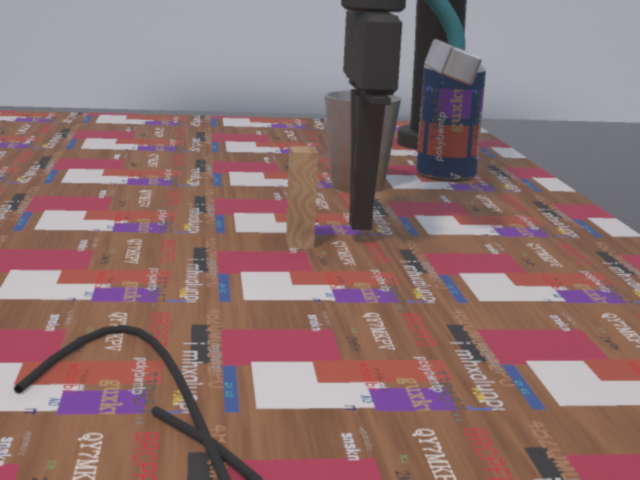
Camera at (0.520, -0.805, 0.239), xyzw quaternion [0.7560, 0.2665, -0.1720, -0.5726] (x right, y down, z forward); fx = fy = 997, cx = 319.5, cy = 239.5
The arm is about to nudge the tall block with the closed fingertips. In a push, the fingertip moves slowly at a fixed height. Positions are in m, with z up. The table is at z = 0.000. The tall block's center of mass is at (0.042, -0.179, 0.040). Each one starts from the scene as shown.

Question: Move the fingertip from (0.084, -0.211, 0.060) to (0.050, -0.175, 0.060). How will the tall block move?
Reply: It starts to tip over.

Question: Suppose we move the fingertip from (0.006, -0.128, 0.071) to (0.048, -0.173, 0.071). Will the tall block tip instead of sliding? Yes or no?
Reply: Yes
